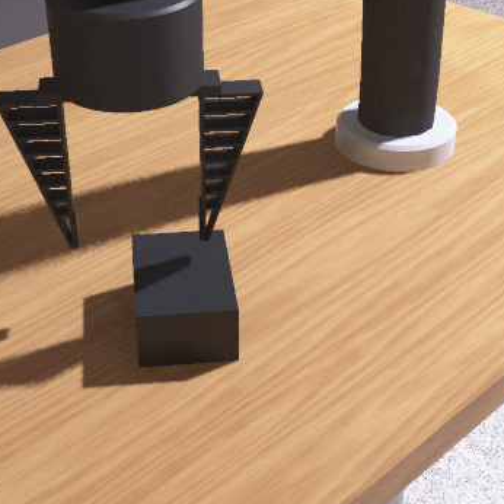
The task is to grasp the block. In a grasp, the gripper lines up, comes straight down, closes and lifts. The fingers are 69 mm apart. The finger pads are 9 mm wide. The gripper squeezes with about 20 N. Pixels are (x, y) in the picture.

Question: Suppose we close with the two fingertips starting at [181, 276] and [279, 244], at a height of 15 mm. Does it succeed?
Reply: No
